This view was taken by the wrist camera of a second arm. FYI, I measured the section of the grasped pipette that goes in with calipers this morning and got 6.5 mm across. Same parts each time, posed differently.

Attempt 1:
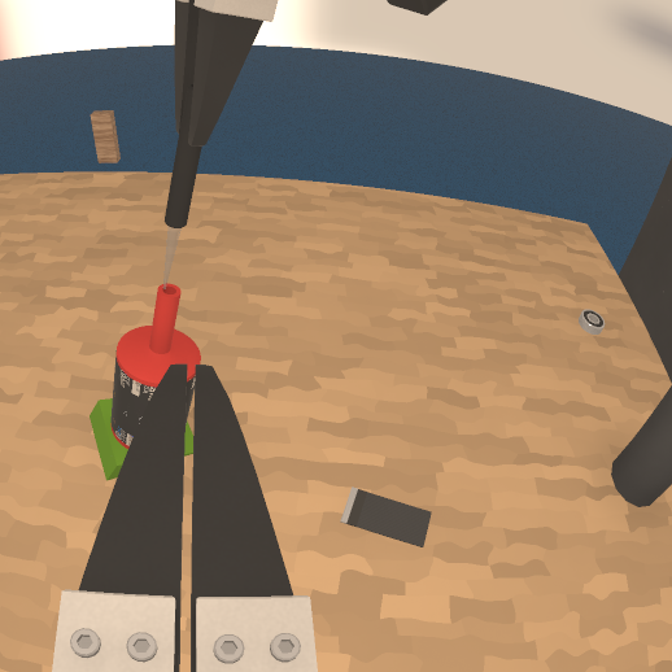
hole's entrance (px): (169, 290)
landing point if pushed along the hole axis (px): (164, 288)

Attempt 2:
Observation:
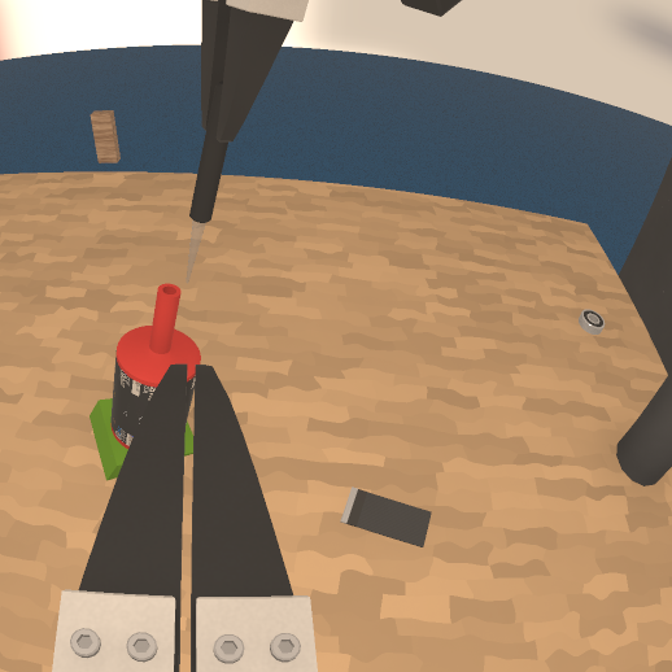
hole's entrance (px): (169, 290)
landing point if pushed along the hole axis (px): (186, 286)

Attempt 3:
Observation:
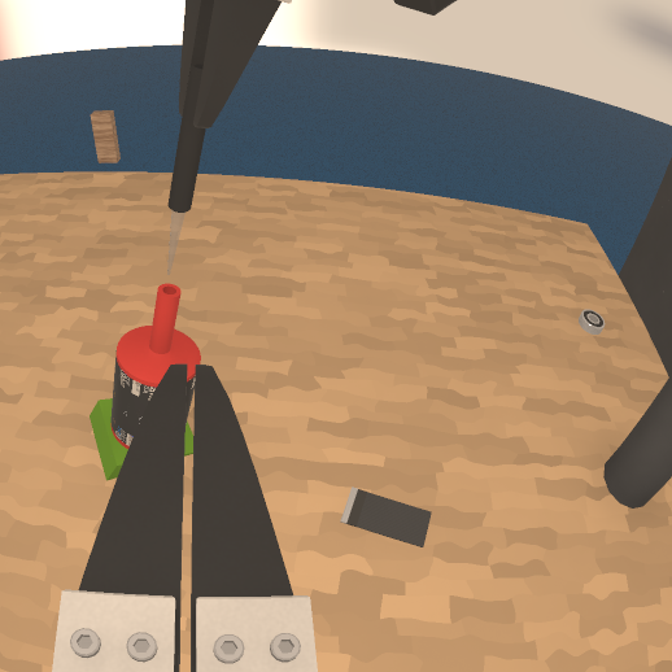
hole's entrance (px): (169, 290)
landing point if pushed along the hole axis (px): (166, 290)
